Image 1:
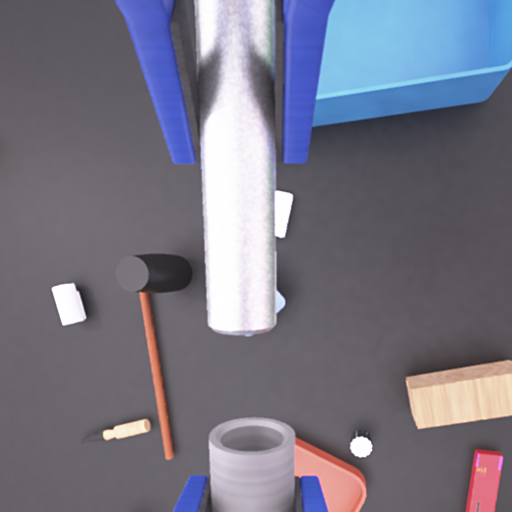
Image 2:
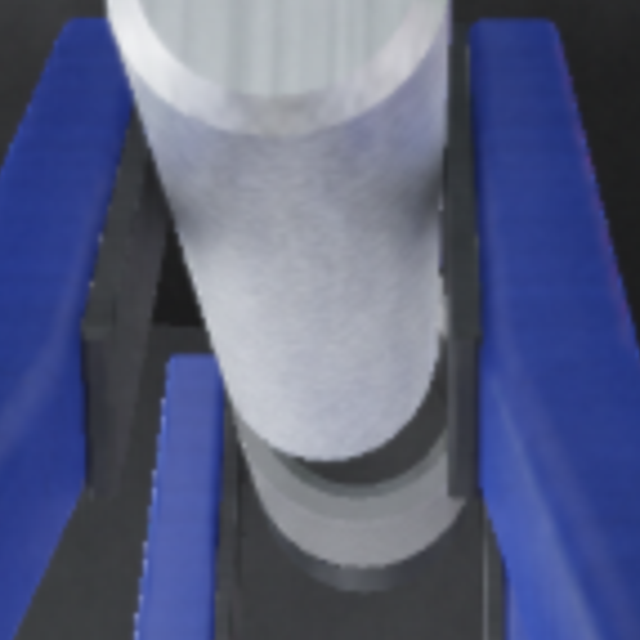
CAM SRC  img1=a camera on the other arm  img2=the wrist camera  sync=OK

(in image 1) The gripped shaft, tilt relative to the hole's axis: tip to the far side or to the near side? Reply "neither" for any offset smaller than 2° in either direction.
neither
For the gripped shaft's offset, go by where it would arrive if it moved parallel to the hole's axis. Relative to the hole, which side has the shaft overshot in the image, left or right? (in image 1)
Left
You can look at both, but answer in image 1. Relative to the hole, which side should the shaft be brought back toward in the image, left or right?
Right
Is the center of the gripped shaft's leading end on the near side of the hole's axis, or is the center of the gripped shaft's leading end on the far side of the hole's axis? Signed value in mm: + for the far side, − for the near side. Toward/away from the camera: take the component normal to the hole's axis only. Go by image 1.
-3.5
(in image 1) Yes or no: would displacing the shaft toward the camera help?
No
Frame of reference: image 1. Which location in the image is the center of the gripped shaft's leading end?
(242, 328)
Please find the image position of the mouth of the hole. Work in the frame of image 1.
(252, 434)
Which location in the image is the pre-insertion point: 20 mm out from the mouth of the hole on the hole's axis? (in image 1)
(251, 360)
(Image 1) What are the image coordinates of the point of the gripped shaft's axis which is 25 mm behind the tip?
(240, 218)
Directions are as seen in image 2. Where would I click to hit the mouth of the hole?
(359, 379)
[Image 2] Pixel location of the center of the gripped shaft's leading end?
(329, 346)
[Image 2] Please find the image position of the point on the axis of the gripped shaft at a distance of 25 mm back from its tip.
(316, 255)
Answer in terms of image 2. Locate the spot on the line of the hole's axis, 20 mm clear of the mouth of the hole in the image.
(355, 324)
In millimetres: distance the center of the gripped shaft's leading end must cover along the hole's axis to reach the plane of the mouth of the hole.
28.8 mm
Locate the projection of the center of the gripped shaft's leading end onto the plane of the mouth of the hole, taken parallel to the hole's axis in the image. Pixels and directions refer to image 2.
(338, 423)
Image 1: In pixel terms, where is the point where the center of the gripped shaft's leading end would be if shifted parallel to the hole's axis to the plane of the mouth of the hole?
(244, 440)
